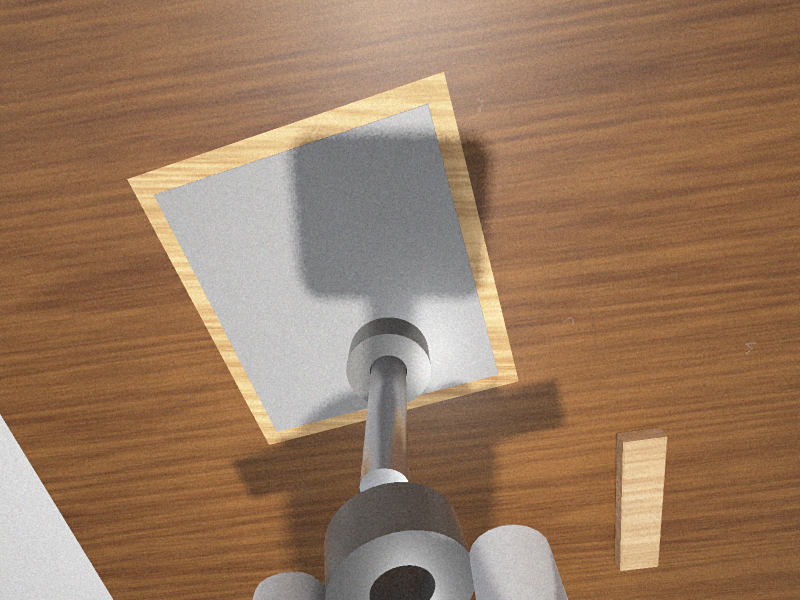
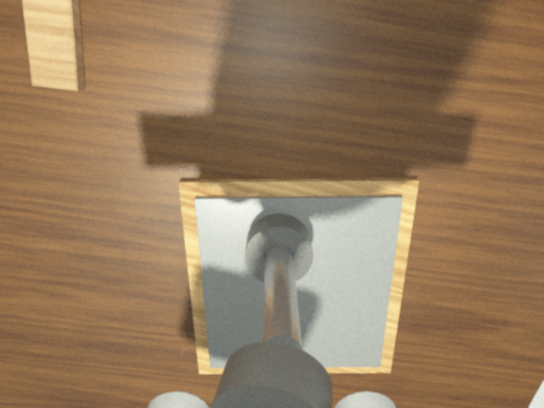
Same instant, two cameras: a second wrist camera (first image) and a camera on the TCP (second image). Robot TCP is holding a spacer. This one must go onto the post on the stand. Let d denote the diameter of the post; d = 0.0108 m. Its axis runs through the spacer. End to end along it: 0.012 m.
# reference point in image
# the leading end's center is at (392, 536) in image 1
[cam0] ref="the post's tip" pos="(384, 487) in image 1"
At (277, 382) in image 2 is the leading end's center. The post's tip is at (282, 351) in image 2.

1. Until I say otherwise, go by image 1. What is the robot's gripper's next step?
Tilt the spacer's tail end 9.1 deg to the left and 4.7 deg away from the viewer, pivoting on its leading end. Shift the spacer 2 mm to the left and 1 mm toward the viewer. Then push it straight on.

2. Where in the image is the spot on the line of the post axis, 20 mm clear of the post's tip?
(381, 575)

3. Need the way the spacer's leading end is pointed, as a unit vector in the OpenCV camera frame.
[-0.16, -0.32, 0.93]

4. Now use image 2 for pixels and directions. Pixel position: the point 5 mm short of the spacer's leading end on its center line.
(273, 401)

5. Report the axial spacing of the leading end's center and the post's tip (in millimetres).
11 mm

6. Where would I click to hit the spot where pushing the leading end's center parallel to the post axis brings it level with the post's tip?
(276, 346)

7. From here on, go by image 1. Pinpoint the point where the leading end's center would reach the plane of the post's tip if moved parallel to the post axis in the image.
(393, 491)

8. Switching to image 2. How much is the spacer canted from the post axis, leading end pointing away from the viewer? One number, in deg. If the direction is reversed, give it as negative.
-1.3

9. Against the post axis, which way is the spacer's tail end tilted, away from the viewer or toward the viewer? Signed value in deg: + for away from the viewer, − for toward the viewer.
+1.3
